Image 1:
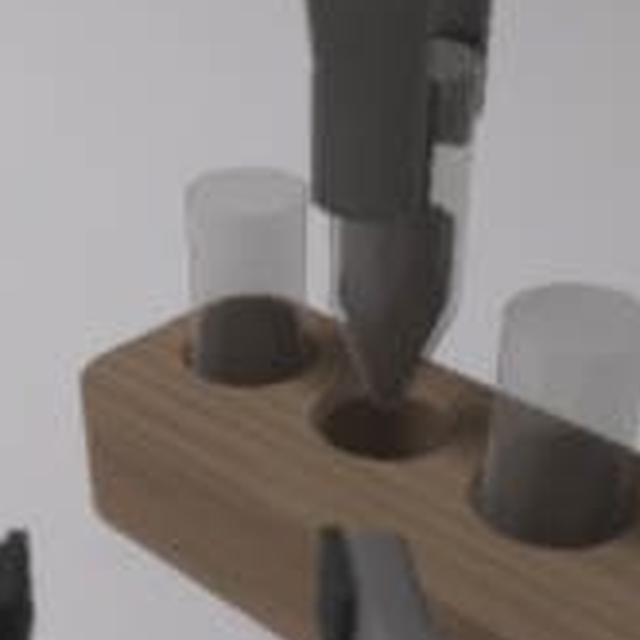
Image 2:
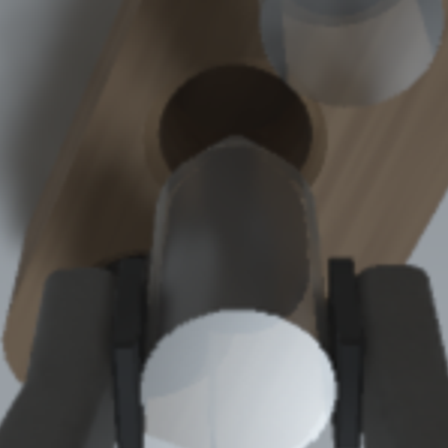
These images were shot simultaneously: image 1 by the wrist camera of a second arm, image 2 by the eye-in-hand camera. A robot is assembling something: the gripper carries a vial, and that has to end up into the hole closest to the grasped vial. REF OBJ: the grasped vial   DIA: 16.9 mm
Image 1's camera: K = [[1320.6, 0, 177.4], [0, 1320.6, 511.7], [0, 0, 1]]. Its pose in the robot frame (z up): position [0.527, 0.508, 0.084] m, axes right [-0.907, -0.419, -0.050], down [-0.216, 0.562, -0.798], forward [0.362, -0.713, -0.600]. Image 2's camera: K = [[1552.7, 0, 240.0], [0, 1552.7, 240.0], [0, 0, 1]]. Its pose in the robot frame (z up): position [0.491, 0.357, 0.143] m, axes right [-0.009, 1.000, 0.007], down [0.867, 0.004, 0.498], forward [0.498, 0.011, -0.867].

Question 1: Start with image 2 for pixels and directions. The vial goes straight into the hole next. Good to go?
Yes. It's lined up and straight, so slide it straight in.
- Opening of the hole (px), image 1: x=387, y=417
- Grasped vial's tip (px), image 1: x=388, y=400
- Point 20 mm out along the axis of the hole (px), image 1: x=394, y=287
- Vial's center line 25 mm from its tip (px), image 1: x=397, y=231
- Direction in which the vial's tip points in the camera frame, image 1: [0.05, 0.80, 0.60]
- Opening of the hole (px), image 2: x=235, y=142
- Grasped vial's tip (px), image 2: x=235, y=153
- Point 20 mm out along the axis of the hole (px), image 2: x=236, y=227
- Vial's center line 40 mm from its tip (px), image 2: x=237, y=351
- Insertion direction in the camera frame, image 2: [-0.01, -0.50, 0.87]
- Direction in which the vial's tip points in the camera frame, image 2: [-0.01, -0.50, 0.87]
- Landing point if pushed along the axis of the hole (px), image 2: x=235, y=142
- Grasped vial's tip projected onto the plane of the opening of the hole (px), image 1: x=387, y=417
